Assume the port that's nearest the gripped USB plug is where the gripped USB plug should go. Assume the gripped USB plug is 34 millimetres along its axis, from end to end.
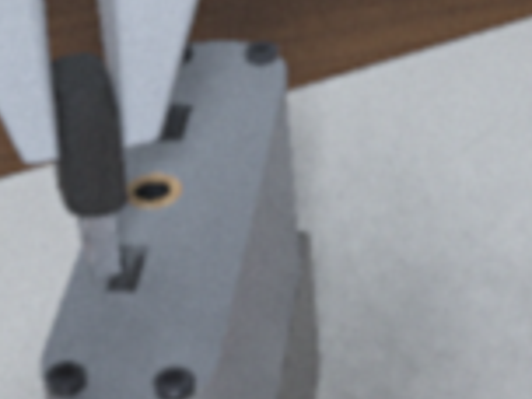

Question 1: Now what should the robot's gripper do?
Swing the gripped USB plug's top 5° closer to the camera, pivoting on its tip. Twist it 25° clockwise, as seen from its top. Move the gripped USB plug 4 mm right and 2 mm closer to the camera. Then guide it straight in.

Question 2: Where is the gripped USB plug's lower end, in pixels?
(99, 257)

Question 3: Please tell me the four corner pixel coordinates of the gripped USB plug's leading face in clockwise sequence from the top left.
(79, 241), (105, 236), (121, 274), (93, 279)

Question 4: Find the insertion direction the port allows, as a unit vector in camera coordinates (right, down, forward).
[0.11, 0.86, 0.49]

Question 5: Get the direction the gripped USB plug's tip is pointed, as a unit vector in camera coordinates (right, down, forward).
[0.09, 0.90, 0.42]

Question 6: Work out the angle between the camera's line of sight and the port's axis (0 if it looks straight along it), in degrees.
53

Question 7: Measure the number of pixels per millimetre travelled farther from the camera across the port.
3.8

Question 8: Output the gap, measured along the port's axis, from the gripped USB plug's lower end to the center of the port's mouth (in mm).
2

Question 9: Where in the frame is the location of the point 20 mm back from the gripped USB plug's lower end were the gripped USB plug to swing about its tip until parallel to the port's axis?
(84, 156)

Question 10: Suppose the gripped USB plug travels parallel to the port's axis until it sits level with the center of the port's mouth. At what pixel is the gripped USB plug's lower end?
(101, 266)
